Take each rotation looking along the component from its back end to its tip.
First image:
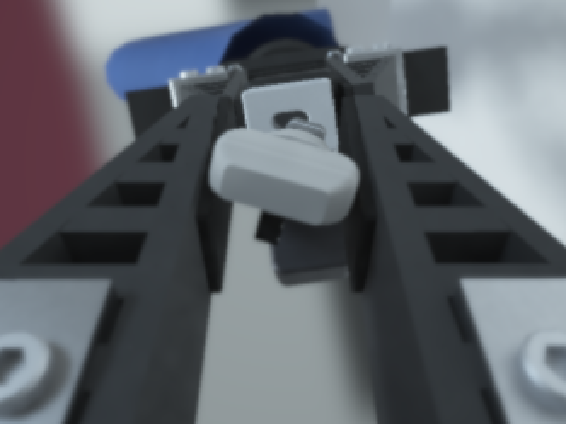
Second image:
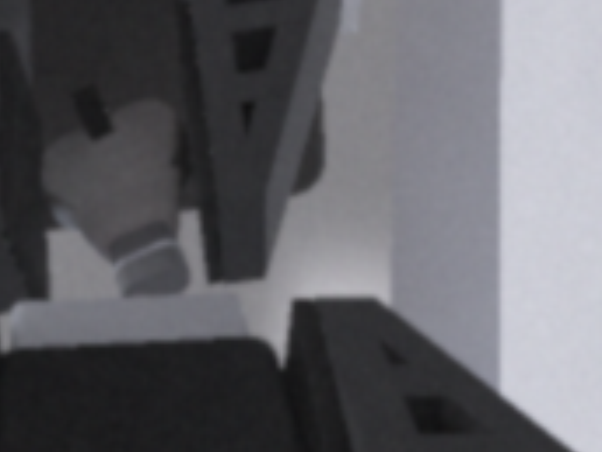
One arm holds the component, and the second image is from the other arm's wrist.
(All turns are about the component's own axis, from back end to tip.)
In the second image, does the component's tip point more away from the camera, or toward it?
toward

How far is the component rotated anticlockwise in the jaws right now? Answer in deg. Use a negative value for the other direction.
-14
